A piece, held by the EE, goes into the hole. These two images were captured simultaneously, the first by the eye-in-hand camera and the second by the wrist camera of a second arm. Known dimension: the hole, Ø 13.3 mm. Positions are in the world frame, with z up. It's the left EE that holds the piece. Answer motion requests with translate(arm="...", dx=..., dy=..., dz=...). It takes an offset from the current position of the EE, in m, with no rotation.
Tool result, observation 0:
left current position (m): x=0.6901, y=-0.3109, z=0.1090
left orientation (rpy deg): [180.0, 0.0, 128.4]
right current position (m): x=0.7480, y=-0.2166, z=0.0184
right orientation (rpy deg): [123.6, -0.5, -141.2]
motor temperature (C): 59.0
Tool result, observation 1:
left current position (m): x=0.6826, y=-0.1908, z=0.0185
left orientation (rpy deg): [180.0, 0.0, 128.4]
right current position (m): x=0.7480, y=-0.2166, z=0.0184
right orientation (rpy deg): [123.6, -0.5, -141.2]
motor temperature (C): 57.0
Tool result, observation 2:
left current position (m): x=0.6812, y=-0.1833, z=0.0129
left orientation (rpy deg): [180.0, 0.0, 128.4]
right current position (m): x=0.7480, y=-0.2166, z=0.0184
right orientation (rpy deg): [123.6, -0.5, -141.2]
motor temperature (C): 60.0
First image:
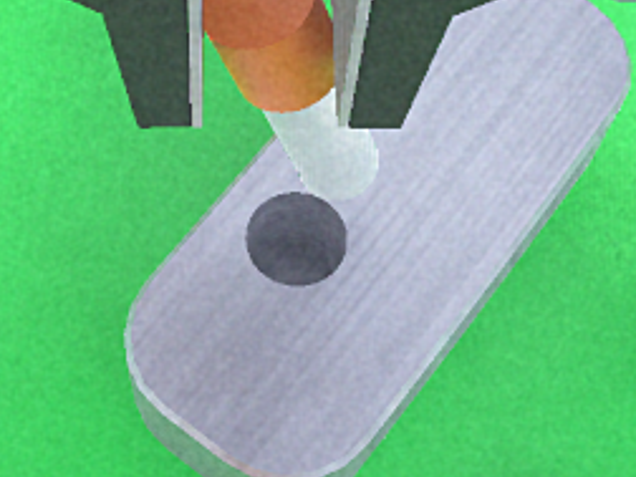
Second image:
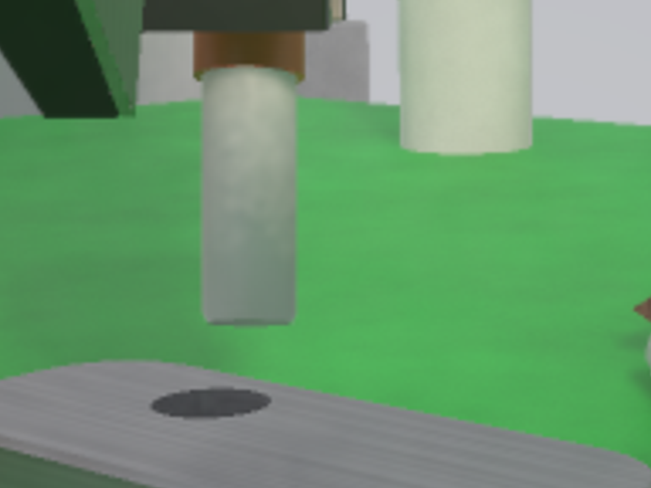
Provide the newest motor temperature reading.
60.0 C

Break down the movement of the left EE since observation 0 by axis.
x=-0.0089, y=0.1276, z=-0.0961

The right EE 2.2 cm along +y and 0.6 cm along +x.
translate(arm="right", dx=0.0060, dy=0.0220, dz=0.0000)
